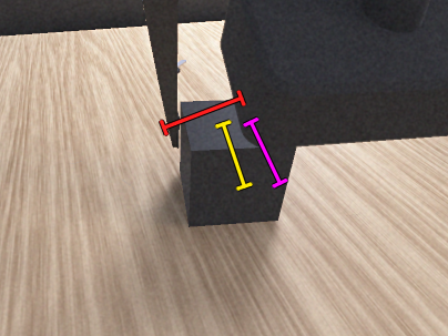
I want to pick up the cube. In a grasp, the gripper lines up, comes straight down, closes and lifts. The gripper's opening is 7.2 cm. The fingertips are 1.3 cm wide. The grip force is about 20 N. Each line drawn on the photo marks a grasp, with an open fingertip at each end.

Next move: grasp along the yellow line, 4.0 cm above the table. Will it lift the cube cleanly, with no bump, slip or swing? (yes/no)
yes
